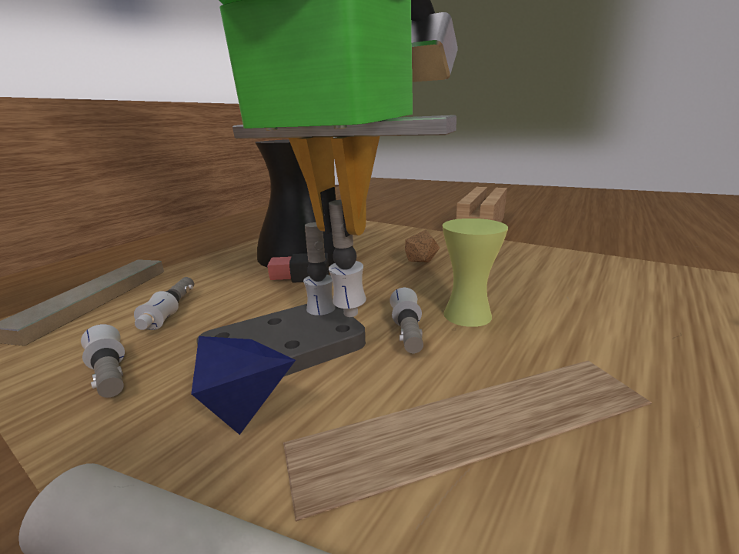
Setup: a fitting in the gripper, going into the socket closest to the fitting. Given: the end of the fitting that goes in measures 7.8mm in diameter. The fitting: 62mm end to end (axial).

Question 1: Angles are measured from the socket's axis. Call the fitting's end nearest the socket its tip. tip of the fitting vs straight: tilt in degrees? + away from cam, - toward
+4°

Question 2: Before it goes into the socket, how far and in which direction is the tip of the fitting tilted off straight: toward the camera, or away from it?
4° away from the camera

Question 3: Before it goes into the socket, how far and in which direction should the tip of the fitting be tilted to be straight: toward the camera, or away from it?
4° toward the camera

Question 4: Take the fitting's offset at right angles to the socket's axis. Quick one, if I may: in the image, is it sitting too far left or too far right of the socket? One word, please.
right

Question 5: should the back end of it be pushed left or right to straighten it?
right
